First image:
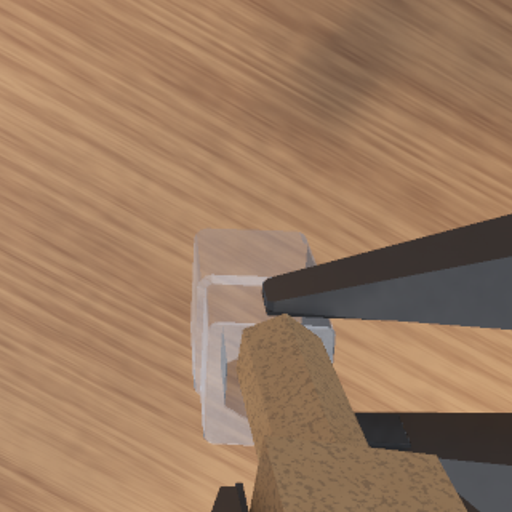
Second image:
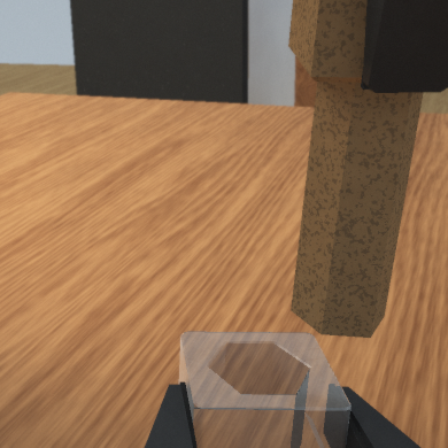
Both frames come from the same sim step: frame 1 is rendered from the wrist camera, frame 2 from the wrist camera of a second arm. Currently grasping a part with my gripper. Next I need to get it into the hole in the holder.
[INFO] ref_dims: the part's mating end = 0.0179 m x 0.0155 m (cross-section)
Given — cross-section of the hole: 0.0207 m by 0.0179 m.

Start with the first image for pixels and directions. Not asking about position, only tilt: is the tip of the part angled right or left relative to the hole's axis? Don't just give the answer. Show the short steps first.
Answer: Tip at (278, 353)
30 mm back along its center line: (306, 439)
If it were straight, that would be at (298, 438)
The difference has a component of 8.6 px right
At about 6.0 px/mm, that's 8.6 / 6.0 = 1.4 mm
Its tail end leans asin(1.4 / 30) = 3° that way, so its tip points left
Final answer: left

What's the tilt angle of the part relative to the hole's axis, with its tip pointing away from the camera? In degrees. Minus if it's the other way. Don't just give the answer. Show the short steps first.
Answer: Tip at (278, 353)
30 mm back along its center line: (306, 439)
If it were straight, that would be at (298, 438)
The difference has a component of 1.9 px away from the camera
At about 5.2 px/mm, that's 1.9 / 5.2 = 0.4 mm
Its tail end leans asin(0.4 / 30) = 1° that way, so its tip points towards the camera
Final answer: -1

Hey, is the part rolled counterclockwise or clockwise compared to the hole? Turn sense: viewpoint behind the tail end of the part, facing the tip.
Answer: clockwise

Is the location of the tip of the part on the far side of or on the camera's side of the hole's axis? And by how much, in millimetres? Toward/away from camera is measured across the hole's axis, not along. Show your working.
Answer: The first image: tip at (278, 353), hole at (268, 387)
The second image: tip at (337, 313), hole at (258, 366)
Let g be the gap along the axis, d the offset away from the first image's camera, and s the offset to the right in the first image
s ≈ 3.4 mm
In the first image it looks -6.1 mm out along the axis: 0.5 g + 0.86 d - 0.01 s = -6.1
In the second image it looks 12.4 mm out along the axis: 0.84 g - 0.27 d - 0.48 s = 12.4
Solving: g = 12.2 mm, d = -14.1 mm
Final answer: 14.1 mm to the camera's side
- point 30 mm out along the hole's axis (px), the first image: (284, 470)
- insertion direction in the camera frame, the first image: [0.08, -0.28, 0.96]
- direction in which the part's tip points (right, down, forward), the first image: [0.03, -0.28, 0.96]
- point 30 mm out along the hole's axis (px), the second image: (270, 231)
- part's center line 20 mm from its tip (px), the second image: (350, 222)
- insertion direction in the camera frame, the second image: [0.01, 0.95, 0.32]
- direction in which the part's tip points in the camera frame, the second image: [0.01, 0.93, 0.36]
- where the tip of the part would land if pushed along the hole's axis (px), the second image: (330, 366)
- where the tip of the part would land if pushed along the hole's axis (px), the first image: (271, 326)

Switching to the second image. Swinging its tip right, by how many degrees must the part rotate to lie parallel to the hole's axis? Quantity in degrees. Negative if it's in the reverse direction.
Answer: 1
